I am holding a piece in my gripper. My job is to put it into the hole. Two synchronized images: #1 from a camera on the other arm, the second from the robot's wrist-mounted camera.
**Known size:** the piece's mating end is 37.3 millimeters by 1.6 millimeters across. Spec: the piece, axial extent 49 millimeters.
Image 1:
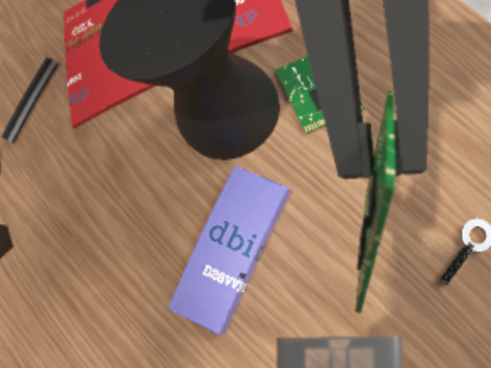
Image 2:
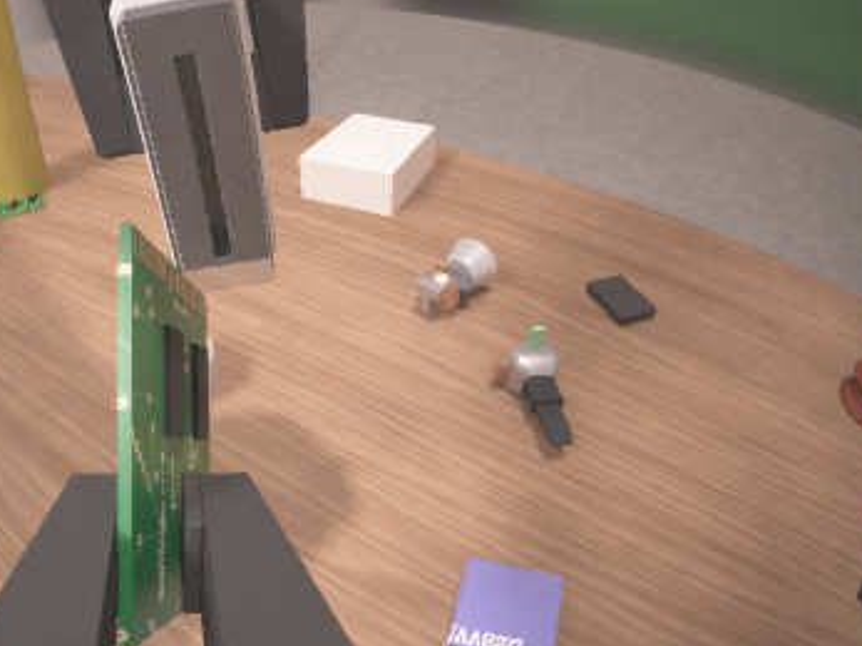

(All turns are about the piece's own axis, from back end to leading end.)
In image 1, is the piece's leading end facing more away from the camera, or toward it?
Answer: toward
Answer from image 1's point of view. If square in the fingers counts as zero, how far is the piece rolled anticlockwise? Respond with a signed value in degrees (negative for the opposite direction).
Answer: -18
